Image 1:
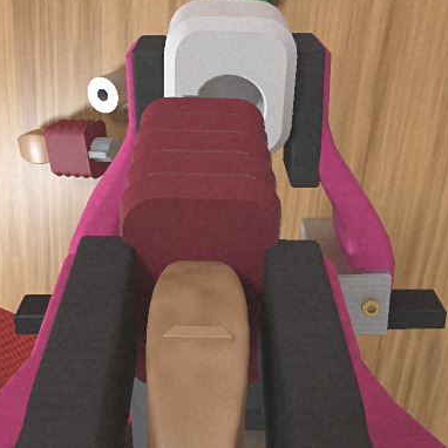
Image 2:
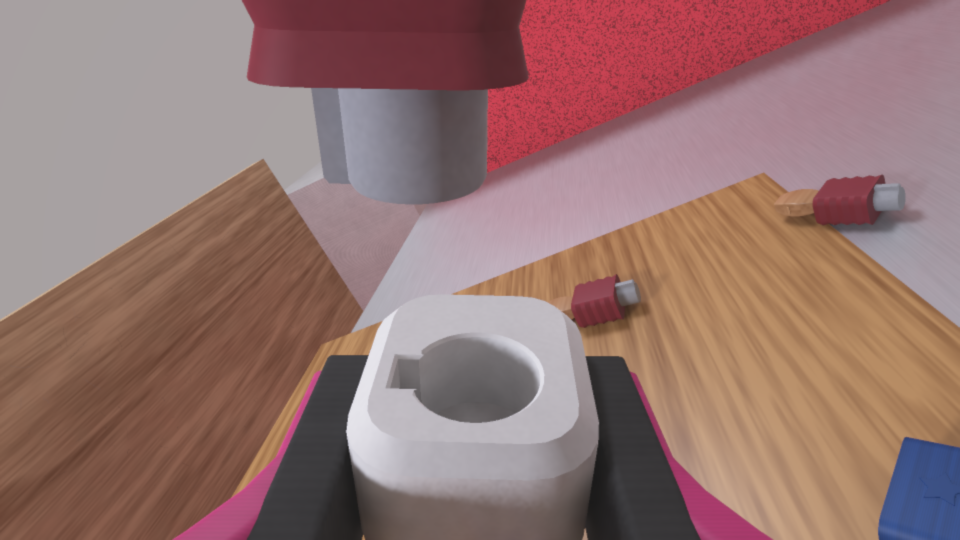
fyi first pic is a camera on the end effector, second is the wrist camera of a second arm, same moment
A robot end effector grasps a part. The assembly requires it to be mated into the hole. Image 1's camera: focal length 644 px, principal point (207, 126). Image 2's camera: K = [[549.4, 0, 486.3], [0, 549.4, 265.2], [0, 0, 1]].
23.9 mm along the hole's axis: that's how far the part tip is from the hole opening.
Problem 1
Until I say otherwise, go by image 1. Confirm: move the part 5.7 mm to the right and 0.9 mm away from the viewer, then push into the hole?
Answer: Yes. It's already straight, so go ahead.
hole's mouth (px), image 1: (229, 109)
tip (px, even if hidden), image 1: (201, 154)
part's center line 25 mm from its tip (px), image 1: (200, 229)
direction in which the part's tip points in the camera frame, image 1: [0.00, -0.40, 0.92]
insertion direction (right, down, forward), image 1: [0.00, -0.40, 0.92]
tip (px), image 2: (418, 179)
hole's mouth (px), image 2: (476, 372)
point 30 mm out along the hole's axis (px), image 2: (476, 120)
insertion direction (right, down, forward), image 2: [-0.01, 0.87, 0.49]
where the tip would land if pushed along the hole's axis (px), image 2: (428, 368)
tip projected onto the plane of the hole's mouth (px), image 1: (203, 105)
